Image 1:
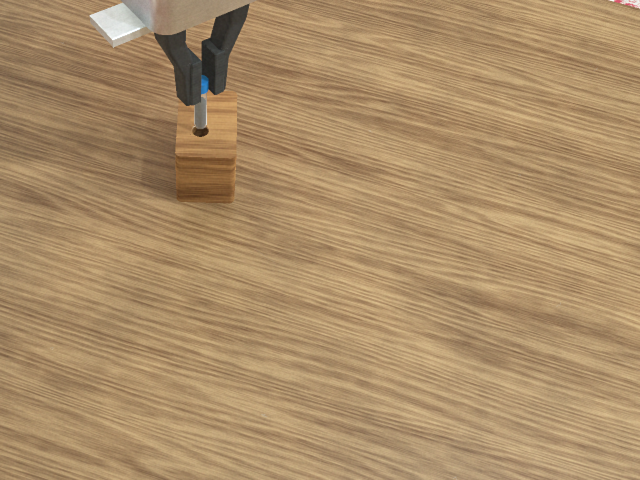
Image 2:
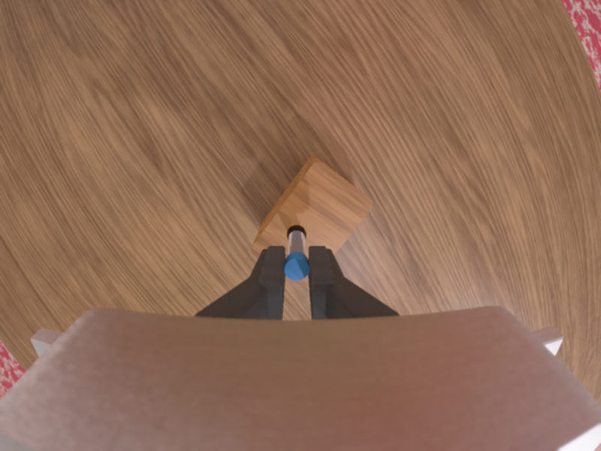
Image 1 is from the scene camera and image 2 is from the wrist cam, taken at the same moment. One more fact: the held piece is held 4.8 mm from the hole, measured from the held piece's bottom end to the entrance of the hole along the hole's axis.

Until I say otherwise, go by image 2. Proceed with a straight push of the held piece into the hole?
Yes. It's lined up and straight, so slide it straight in.
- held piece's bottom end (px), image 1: (200, 125)
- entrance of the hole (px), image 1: (200, 130)
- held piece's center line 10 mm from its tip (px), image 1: (200, 114)
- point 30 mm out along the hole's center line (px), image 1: (200, 96)
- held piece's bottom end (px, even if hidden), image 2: (296, 237)
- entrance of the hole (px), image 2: (296, 234)
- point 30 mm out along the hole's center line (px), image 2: (296, 256)
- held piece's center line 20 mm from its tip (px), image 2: (296, 251)
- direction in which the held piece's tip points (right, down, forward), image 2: [0.00, -0.27, 0.96]
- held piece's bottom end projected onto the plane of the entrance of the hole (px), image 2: (296, 234)
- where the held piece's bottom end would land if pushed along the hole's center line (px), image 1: (200, 130)
